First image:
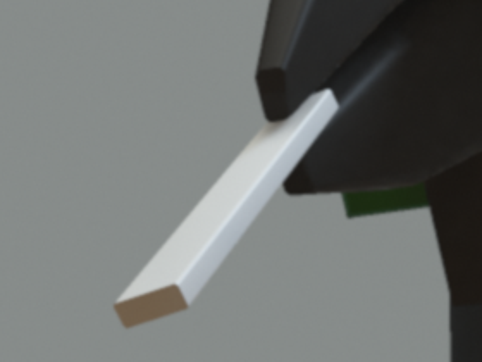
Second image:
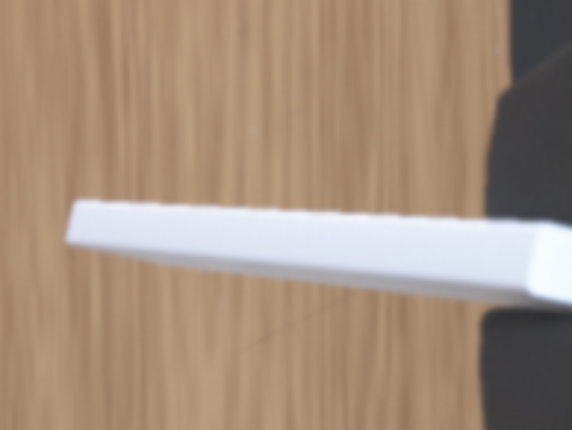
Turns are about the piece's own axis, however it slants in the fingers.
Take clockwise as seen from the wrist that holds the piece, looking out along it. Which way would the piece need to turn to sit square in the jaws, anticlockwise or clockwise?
anticlockwise
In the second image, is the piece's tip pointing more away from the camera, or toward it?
away
